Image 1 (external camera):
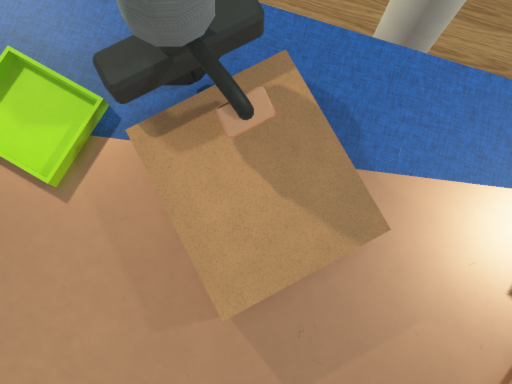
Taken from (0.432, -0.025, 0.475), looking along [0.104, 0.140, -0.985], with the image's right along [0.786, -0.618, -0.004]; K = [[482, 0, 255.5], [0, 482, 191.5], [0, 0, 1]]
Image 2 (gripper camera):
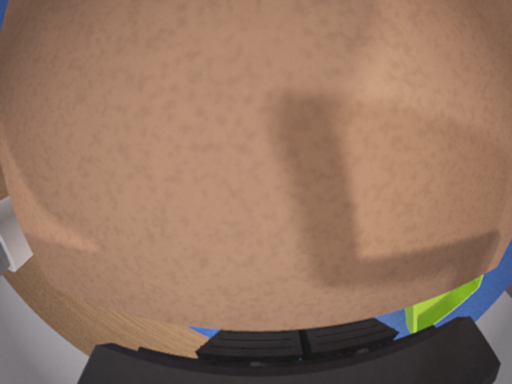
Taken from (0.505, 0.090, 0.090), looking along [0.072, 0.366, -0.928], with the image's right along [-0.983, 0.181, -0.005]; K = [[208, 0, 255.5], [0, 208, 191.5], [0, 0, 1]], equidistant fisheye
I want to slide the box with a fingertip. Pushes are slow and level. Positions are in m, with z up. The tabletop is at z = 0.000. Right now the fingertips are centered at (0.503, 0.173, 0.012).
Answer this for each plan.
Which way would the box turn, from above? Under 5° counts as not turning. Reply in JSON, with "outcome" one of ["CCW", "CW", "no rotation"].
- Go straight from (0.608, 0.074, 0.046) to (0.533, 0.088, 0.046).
{"outcome": "CCW"}
